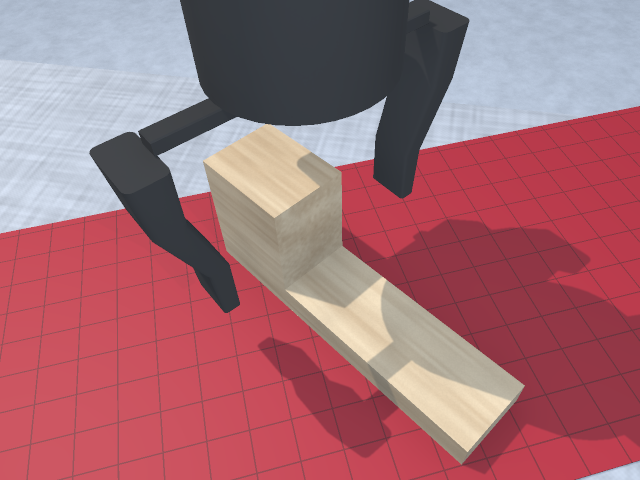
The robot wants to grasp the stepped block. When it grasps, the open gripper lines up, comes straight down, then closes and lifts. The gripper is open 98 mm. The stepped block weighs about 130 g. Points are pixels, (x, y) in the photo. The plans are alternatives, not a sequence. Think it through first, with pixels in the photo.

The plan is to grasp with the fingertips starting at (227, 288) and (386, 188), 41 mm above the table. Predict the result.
Way in: clear.
The fingers overlap it by 27 mm from their tips.
Width at the pads: 40 mm
Once gripped, the pads press on it head-on.
Weight: about 130 g
Center of mass: (313, 254), 2 mm horizontally from the middle of where it's gripped
The pads can hold that.
Answer: It's held firmly, and lifts cleanly.

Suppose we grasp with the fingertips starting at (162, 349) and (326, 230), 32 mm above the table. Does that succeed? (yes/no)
Way in: a finger hits the stepped block at (321, 159).
Answer: no

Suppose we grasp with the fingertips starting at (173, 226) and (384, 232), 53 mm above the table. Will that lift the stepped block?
Way in: clear.
The fingers overlap it by 15 mm from their tips.
They meet a corner or a slope.
That's too steep for friction to hold.
Answer: No.
